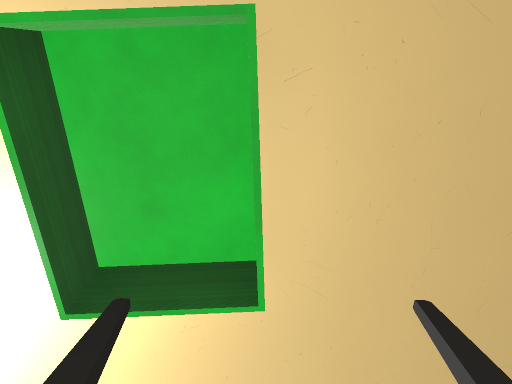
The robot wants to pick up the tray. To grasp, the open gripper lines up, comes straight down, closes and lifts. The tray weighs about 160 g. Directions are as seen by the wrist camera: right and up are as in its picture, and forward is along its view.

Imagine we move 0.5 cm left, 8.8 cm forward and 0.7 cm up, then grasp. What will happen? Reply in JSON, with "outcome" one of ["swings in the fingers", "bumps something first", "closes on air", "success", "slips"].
{"outcome": "success"}
